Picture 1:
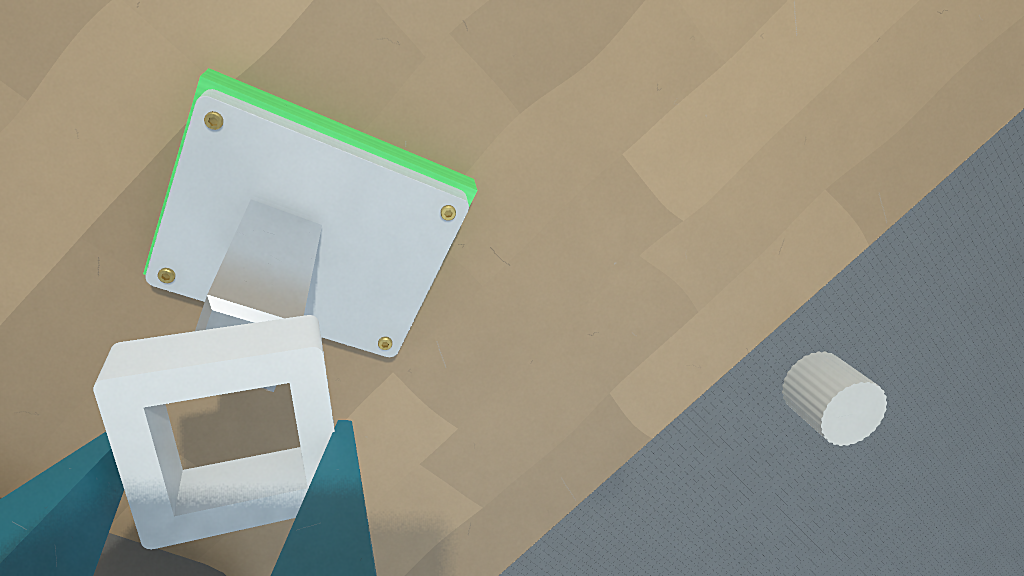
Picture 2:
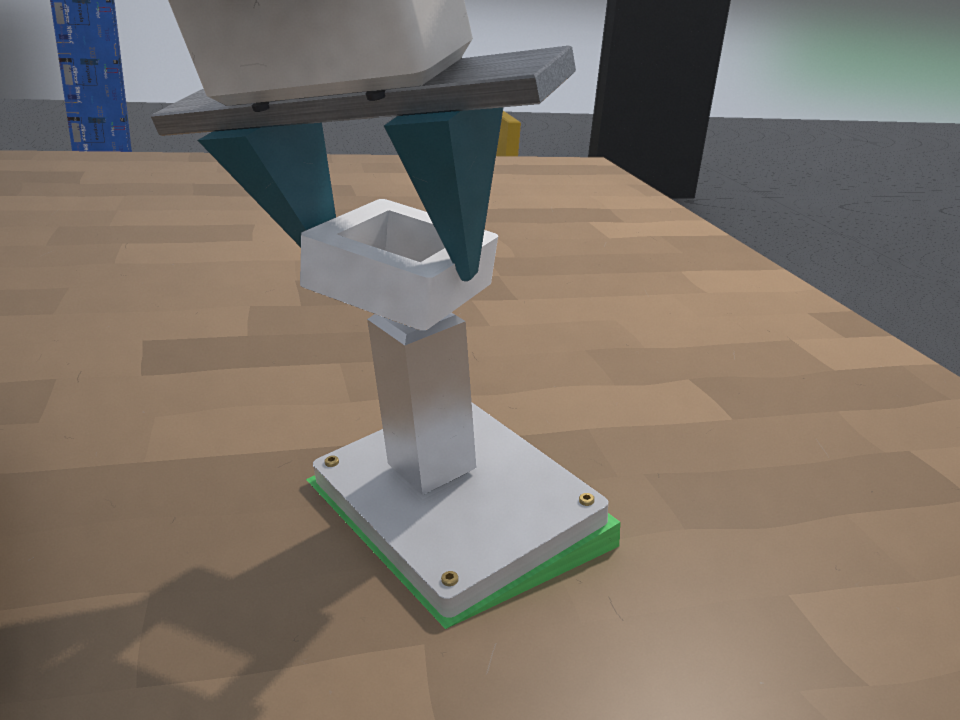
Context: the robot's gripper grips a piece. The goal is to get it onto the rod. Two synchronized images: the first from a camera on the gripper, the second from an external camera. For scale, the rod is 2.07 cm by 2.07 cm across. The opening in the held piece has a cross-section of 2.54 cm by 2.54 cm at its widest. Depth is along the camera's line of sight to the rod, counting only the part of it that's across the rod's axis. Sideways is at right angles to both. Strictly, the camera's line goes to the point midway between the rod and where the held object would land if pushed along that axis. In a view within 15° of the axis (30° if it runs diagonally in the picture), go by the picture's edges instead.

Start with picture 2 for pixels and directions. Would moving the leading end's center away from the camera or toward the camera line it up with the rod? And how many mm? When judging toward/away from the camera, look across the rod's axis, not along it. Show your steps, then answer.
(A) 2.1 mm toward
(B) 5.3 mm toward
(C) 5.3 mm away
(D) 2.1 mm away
Picture 2: leading end at (398, 284), rod at (415, 314)
Picture 1: leading end at (234, 409), rod at (240, 351)
Let g be the gap along the axis, d the offset away from picture 2's camera, and s the offset to the right in picture 2
s ≈ -3.6 mm
In picture 2 it looks 8.6 mm out along the axis: 0.89 g + 0.46 d = 8.6
In picture 1 it looks 2.6 mm across the axis (right is positive): -0.85 d + 0.52 s = 2.6
Solving: g = 12.4 mm, d = -5.3 mm
Final answer: C
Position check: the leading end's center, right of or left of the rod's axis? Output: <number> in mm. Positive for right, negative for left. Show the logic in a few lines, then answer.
Leading end at (398, 284), rod at (415, 314)
Gap along the axis ≈ 12.4 mm
Pushed straight on, it lands at (403, 324)
Its miss has a component of 12.7 px left
Scale that way ≈ 3.51 px/mm
Offset = 12.7 / 3.51 = 3.6 mm
Final answer: -3.6
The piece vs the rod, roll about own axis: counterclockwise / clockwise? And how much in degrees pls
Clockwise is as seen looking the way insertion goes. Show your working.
Across its leading end, its midline runs from (340, 263) to (461, 306)
Matched to the rod, that would run from (363, 257) to (438, 315)
So it's rolled about 26° counterclockwise
Final answer: 26 degrees counterclockwise
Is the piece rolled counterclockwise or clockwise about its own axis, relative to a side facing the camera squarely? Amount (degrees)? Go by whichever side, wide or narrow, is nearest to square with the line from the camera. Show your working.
Across its leading end, its midline runs from (340, 263) to (461, 306)
Square to the camera, that would run from (327, 277) to (469, 291)
So it's rolled about 30° clockwise
Final answer: 30 degrees clockwise
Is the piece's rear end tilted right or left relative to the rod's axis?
Right
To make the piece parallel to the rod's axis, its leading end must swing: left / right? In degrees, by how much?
11 degrees right
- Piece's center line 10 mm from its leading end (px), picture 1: (232, 436)
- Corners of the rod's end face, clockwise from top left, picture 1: (212, 309), (289, 333), (266, 388), (191, 368)
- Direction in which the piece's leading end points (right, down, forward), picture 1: [-0.30, -0.38, 0.87]
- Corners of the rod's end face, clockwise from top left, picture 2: (375, 313), (423, 295), (455, 314), (406, 334)
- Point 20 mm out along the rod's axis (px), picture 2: (408, 250)
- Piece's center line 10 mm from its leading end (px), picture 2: (402, 250)
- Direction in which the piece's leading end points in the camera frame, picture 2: [-0.13, 0.86, 0.50]
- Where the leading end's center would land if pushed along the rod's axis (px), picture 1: (245, 373)
